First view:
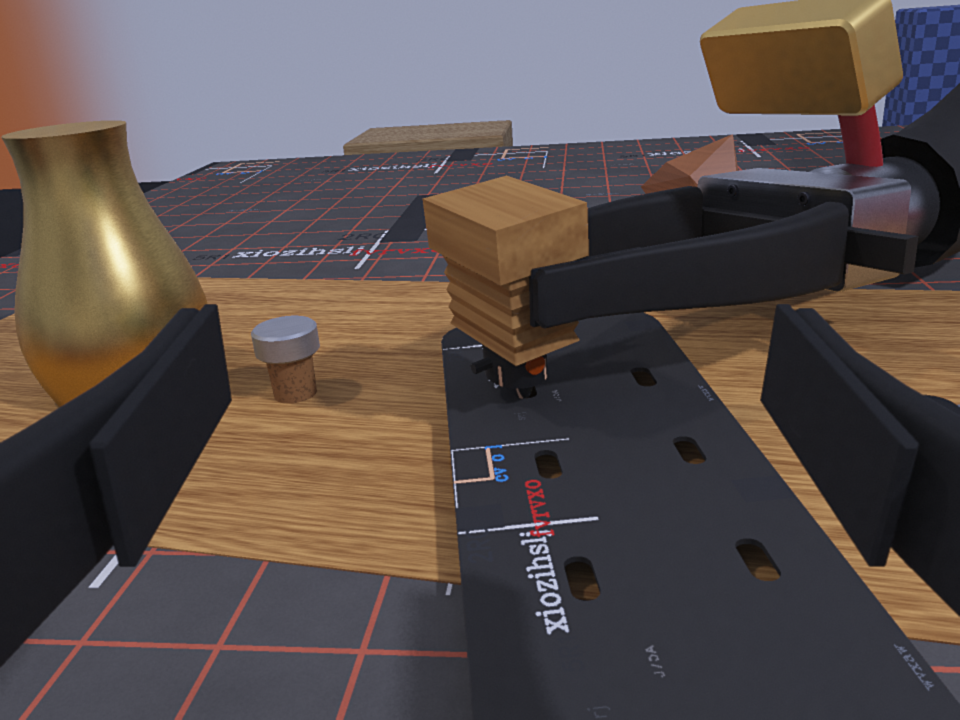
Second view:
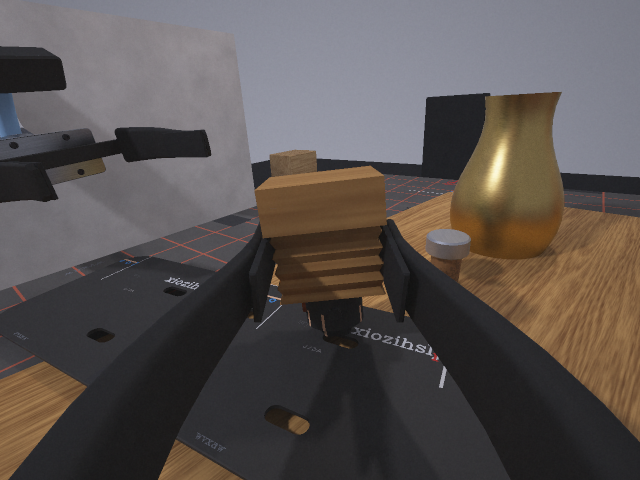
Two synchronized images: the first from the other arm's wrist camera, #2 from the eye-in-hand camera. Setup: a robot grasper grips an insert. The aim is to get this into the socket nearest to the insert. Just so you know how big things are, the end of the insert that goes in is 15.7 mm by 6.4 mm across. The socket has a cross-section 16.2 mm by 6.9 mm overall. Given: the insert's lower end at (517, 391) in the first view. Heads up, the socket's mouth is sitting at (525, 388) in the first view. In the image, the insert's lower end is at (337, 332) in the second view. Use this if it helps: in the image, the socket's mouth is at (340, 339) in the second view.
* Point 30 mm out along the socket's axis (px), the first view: (521, 307)
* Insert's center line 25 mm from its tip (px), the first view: (512, 326)
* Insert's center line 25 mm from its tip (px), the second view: (331, 281)
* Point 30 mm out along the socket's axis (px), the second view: (337, 278)
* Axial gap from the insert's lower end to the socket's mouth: 0.6 mm
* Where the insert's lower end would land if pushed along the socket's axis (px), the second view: (337, 333)
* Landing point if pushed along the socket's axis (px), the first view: (517, 392)
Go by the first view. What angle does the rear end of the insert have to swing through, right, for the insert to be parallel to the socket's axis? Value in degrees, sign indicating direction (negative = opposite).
+1
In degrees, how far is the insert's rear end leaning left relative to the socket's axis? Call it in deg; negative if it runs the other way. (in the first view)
+1
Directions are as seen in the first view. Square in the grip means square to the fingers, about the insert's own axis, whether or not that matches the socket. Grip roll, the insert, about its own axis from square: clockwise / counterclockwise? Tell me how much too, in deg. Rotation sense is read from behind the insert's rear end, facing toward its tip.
0 degrees
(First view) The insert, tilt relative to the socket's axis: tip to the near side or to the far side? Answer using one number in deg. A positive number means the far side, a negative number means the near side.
+5
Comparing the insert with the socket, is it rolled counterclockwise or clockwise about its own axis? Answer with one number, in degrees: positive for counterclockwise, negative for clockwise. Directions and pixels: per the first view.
+28
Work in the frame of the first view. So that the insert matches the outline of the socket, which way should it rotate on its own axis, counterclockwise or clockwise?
Clockwise
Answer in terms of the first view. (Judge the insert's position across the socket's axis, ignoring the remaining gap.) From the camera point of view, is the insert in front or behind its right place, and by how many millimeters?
In front, 3.2 mm
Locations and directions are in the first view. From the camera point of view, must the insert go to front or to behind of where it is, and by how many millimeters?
To behind, 3.2 mm
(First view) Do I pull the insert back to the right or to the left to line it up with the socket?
right
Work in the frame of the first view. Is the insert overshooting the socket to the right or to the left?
left
